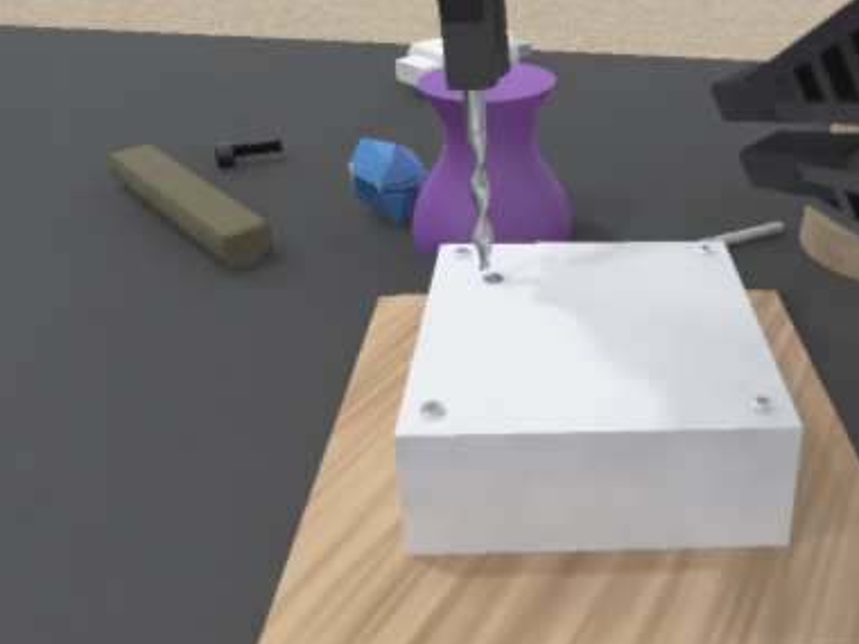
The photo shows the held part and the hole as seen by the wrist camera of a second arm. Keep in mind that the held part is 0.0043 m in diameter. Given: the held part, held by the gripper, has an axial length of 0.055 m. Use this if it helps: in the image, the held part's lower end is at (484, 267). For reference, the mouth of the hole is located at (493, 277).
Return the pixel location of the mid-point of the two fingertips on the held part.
(480, 80)
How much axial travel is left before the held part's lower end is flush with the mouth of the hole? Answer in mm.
3.2 mm
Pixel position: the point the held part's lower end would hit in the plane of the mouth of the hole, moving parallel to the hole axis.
(485, 280)
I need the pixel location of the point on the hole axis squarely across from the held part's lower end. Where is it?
(493, 264)
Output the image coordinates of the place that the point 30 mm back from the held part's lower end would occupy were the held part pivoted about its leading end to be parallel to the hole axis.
(479, 138)
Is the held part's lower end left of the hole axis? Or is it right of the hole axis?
left
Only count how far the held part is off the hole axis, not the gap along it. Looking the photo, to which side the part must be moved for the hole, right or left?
Right
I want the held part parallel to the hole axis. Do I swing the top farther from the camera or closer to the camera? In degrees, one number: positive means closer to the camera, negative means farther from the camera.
9
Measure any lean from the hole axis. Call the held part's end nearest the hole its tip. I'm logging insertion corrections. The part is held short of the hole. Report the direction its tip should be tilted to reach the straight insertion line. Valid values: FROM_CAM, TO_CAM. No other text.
FROM_CAM
